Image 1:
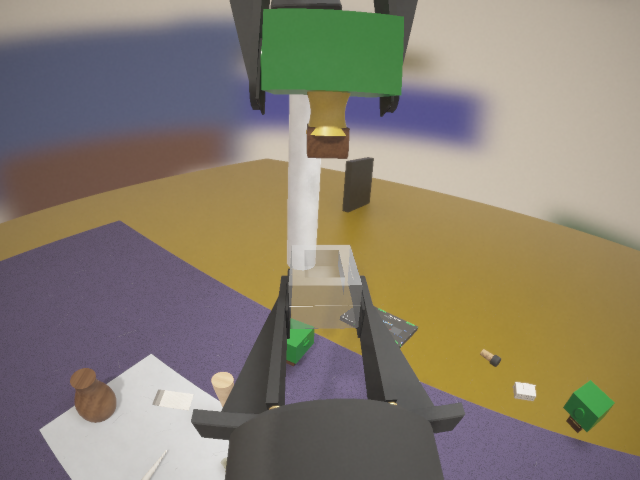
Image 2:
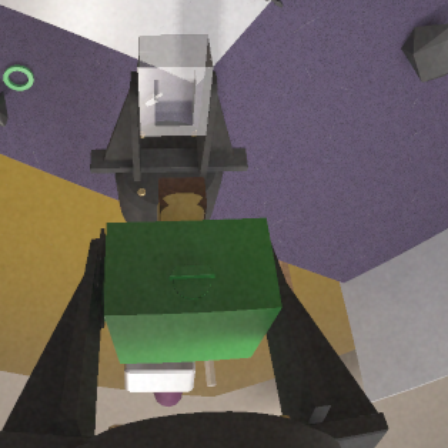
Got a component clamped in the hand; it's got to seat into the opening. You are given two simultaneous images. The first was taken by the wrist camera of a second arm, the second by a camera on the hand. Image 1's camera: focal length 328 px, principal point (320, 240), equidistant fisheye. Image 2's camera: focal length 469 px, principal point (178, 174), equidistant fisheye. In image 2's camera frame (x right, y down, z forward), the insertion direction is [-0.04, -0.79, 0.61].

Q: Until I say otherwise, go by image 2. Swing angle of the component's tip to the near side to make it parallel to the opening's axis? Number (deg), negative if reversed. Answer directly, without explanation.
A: 0
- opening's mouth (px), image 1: (323, 262)
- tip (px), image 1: (325, 153)
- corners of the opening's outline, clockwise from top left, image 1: (304, 250), (338, 250), (344, 277), (304, 277)
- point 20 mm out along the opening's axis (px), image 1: (324, 224)
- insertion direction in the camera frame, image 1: [-0.02, 0.92, 0.39]
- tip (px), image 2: (179, 198)
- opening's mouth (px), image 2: (174, 103)
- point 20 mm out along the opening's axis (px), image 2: (176, 136)
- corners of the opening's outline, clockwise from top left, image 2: (154, 79), (196, 79), (192, 125), (154, 126)
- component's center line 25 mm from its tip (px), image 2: (183, 256)
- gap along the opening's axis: 52.7 mm
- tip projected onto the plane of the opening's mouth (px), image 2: (174, 102)
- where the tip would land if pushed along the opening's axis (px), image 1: (322, 262)
